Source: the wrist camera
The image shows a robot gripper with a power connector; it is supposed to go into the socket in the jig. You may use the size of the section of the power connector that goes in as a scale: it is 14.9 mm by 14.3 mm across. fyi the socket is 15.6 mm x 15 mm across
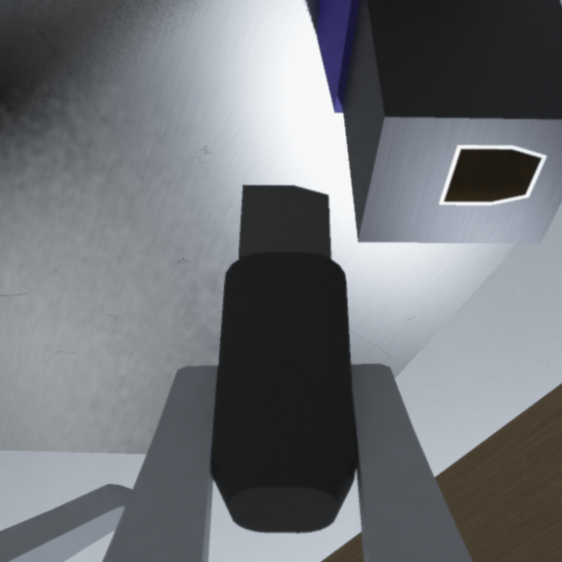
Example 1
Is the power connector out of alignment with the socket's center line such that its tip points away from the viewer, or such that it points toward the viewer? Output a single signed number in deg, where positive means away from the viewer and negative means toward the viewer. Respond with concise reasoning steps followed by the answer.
Tip at (286, 214)
50 mm back along its center line: (283, 463)
If it were straight, that would be at (302, 483)
The difference has a component of 19.8 px toward the viewer
At about 2.98 px/mm, that's 19.8 / 2.98 = 6.6 mm
Its back end leans asin(6.6 / 50) = 8° that way, so its tip points away from the viewer
Answer: 8

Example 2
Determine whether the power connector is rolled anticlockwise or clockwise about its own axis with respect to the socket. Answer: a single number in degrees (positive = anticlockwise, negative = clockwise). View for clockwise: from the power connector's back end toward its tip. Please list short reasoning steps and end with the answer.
Across its tip, its midline runs from (244, 214) to (328, 214)
Matched to the socket, that would run from (244, 212) to (328, 216)
So it's rolled about 4° anticlockwise
Answer: 4

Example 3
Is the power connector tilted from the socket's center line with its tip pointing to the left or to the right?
Right

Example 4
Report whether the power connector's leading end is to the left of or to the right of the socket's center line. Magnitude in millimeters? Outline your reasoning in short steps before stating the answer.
Tip at (286, 214), socket at (492, 176)
Gap along the axis ≈ 8.7 mm
Pushed straight in, it lands at (284, 177)
Its miss has a component of 206.5 px to the left
Scale that way ≈ 5.51 px/mm
Offset = 206.5 / 5.51 = 37.5 mm
Answer: Left, 37.5 mm

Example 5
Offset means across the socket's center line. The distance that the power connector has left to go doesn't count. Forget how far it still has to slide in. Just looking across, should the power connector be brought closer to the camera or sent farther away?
farther away

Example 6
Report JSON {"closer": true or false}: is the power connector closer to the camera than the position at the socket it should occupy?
{"closer": true}
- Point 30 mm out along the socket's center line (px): (525, 313)
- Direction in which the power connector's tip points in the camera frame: [0.01, -0.74, 0.67]
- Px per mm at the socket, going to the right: 5.6
